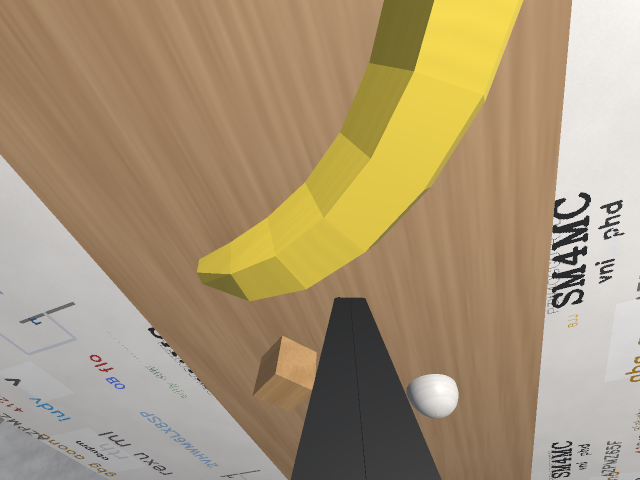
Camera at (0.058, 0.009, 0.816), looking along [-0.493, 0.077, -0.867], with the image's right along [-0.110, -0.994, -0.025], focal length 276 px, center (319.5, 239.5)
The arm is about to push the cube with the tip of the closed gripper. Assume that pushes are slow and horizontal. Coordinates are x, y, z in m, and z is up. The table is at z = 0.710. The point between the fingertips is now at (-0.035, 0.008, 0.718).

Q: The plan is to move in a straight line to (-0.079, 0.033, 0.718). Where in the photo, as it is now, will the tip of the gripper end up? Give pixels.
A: (308, 367)

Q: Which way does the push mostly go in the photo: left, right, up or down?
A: down

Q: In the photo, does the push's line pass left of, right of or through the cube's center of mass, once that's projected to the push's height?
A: Right of it

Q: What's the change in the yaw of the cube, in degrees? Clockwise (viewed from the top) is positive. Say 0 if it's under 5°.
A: 43

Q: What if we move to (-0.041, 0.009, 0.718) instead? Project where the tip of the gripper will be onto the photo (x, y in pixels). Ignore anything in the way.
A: (347, 315)

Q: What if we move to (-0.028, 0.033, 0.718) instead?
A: (293, 298)

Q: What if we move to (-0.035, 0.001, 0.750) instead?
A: (373, 364)
